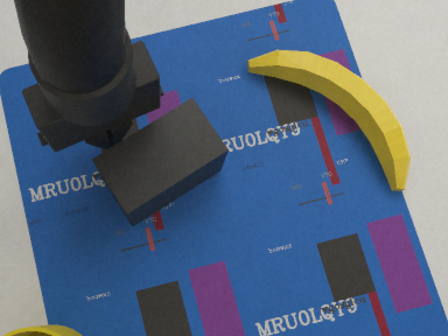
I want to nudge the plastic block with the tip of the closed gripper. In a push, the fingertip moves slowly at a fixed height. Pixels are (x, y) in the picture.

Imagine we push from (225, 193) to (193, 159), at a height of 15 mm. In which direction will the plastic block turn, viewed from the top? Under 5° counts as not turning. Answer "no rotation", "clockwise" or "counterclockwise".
counterclockwise
